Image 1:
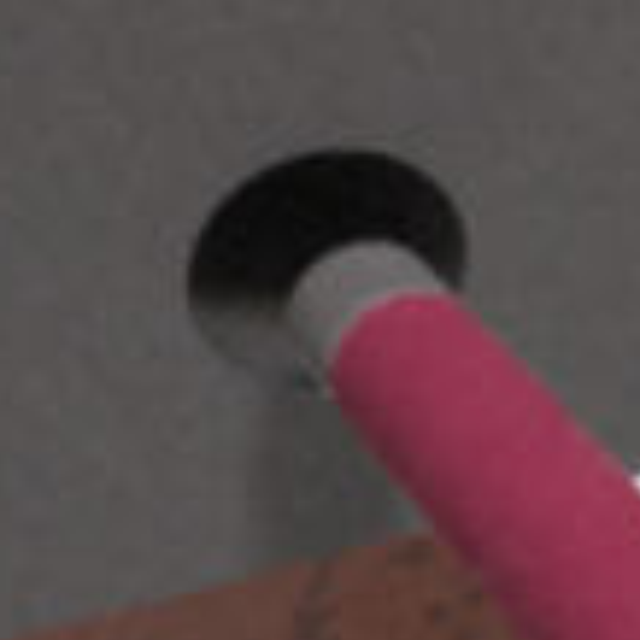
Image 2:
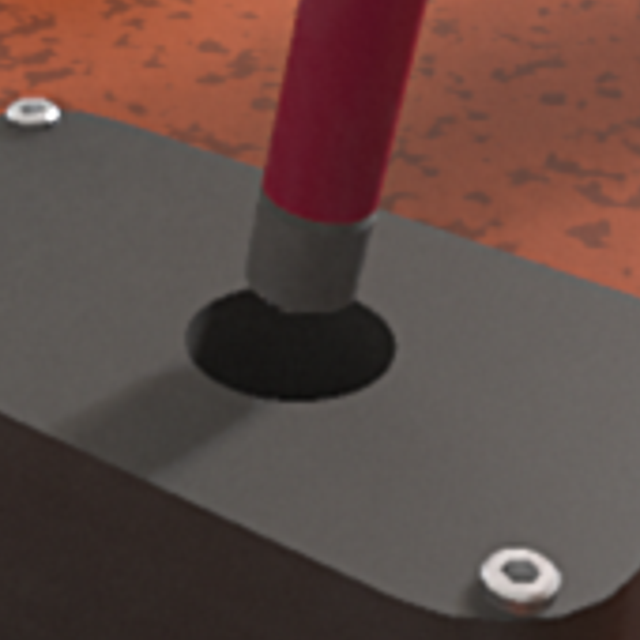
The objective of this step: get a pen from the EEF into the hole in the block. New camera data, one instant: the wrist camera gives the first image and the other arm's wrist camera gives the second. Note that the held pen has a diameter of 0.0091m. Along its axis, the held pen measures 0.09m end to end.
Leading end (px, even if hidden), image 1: (356, 306)
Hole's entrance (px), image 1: (330, 270)
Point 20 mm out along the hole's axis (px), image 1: (399, 431)
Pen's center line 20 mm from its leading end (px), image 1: (477, 443)
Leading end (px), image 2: (298, 289)
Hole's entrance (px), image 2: (290, 340)
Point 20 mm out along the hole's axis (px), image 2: (299, 117)
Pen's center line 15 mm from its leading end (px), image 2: (335, 123)
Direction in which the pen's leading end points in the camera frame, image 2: [-0.14, 0.87, 0.47]
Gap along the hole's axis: 5.1 mm
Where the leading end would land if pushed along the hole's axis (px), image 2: (296, 343)
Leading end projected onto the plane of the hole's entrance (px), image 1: (340, 269)
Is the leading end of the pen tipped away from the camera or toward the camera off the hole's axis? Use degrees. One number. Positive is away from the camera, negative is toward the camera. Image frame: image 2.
1
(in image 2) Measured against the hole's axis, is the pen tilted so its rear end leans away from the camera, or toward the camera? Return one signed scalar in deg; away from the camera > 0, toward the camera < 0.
-1
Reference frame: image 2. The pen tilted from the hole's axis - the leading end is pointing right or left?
Left
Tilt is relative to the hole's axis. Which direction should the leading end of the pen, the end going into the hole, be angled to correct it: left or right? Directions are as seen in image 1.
right
